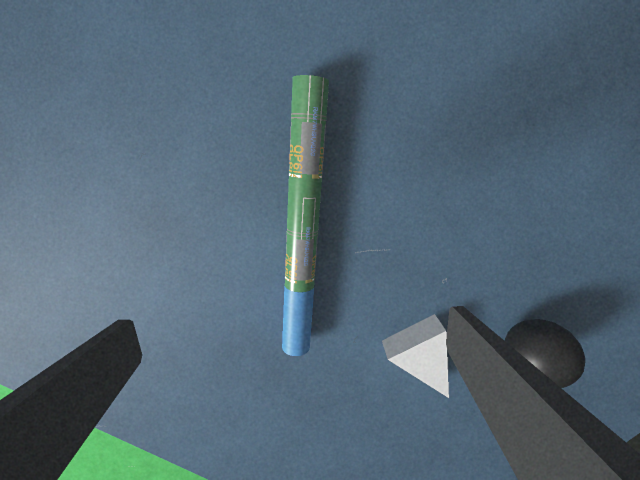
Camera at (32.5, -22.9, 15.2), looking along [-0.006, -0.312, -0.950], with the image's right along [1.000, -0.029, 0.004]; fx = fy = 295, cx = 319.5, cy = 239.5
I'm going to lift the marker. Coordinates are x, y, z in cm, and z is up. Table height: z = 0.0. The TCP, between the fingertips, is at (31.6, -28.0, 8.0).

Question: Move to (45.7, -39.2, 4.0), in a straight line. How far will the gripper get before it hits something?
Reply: All the way
